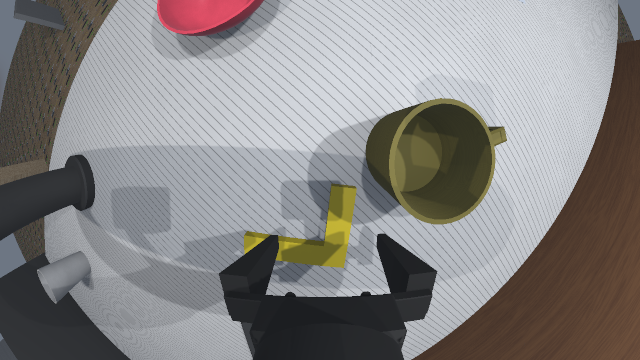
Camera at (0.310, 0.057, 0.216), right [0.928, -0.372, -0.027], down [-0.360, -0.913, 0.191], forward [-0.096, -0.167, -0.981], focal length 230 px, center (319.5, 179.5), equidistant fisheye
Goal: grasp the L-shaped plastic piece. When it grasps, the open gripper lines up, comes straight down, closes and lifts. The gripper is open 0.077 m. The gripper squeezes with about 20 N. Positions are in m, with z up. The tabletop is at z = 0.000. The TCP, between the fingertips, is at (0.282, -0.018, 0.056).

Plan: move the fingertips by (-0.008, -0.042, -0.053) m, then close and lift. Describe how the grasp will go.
A finger hits the L-shaped plastic piece on the way in.

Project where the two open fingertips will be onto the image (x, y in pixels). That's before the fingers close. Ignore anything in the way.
(298, 255) and (371, 253)
